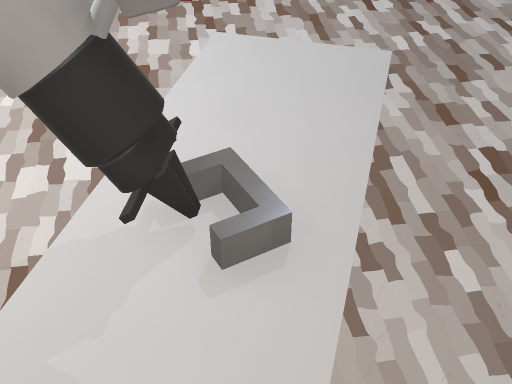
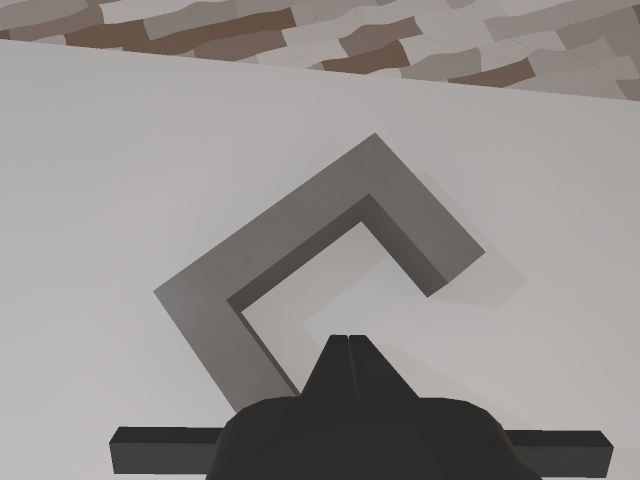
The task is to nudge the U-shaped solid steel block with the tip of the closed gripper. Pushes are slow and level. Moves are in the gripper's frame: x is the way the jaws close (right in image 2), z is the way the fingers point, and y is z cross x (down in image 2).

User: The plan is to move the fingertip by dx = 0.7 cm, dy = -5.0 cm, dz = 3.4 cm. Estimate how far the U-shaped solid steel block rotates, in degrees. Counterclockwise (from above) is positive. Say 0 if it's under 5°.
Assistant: 16

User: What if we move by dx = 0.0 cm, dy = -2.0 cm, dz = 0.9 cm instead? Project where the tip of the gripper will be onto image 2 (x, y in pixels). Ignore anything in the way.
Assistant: [347, 277]
